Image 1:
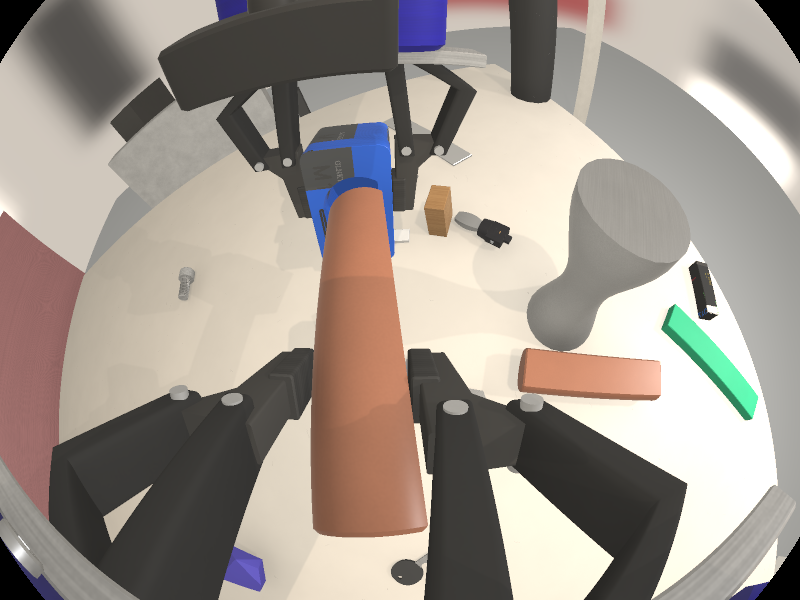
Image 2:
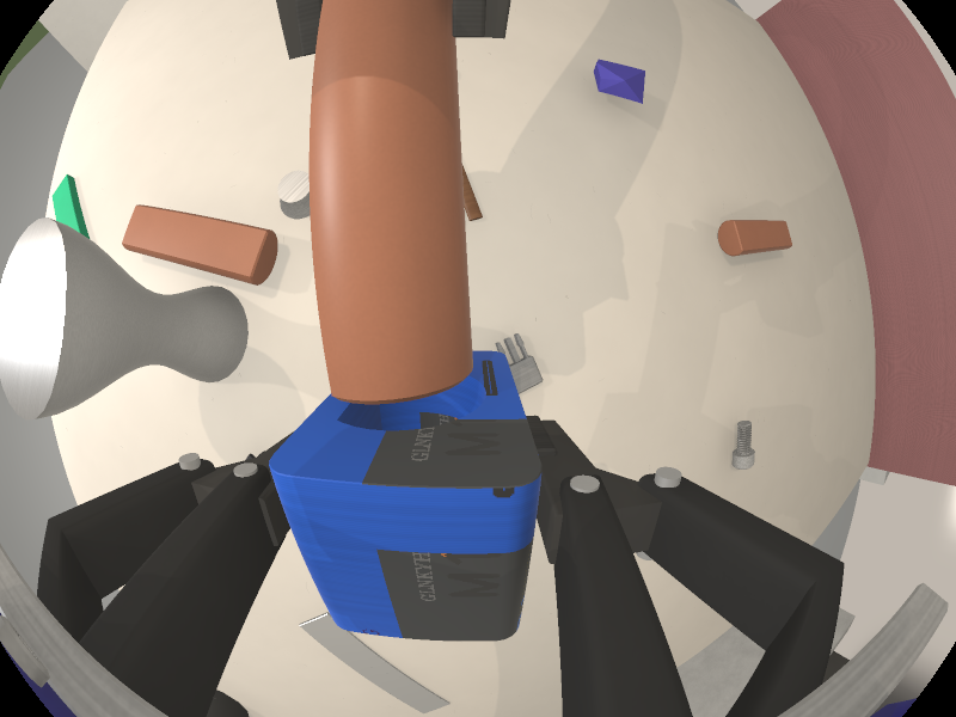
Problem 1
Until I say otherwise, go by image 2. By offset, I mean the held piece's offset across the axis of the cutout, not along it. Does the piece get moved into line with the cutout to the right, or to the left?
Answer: right
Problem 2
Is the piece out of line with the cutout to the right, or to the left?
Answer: left
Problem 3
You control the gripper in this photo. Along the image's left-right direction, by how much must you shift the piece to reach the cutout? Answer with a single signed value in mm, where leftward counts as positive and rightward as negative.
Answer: -1.5 mm
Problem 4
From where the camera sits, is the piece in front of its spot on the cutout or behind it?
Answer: behind
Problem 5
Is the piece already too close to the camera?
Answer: No
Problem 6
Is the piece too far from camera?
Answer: Yes
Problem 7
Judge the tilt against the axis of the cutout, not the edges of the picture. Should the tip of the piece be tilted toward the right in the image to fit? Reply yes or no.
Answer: no
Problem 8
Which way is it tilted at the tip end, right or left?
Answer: right
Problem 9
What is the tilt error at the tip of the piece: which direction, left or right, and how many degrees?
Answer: Right, 3.0°
